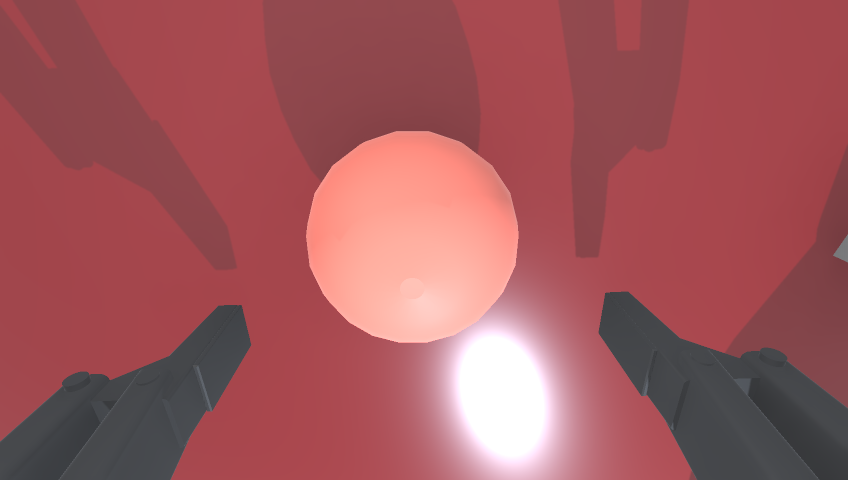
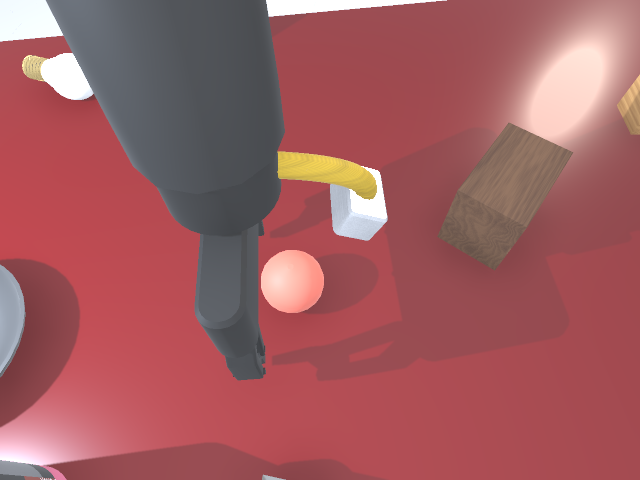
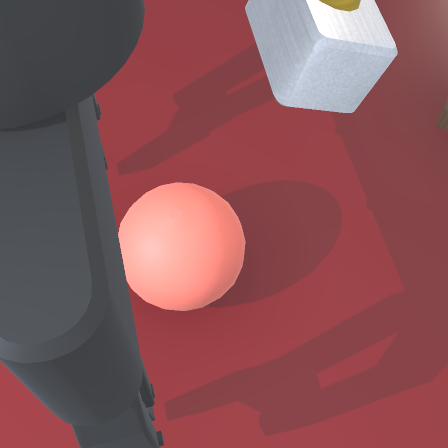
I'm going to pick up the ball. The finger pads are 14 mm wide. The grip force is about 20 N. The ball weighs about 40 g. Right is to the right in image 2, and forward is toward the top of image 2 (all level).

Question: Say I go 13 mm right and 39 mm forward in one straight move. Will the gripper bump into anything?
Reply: Yes.
